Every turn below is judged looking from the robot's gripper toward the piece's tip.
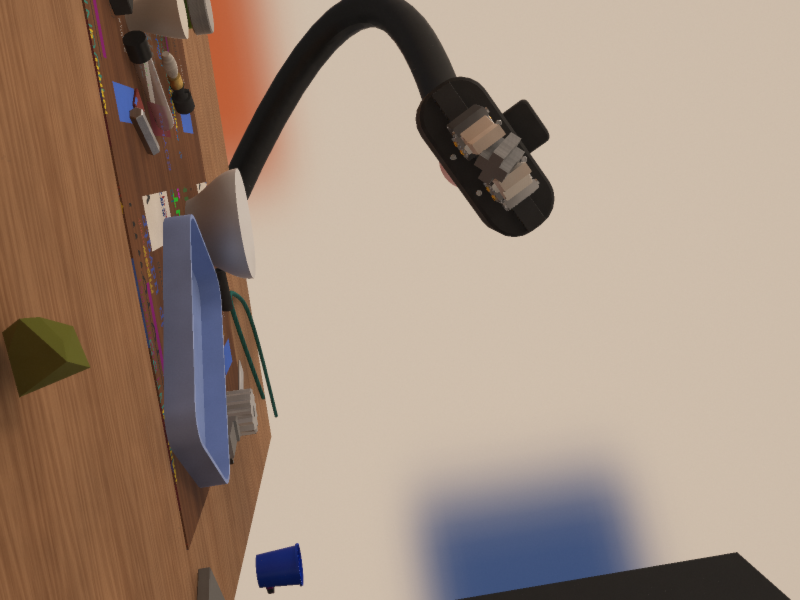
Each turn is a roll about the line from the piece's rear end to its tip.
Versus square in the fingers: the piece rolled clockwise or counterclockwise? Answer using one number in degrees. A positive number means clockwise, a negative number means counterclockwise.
24

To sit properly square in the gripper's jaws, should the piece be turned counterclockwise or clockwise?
Counterclockwise
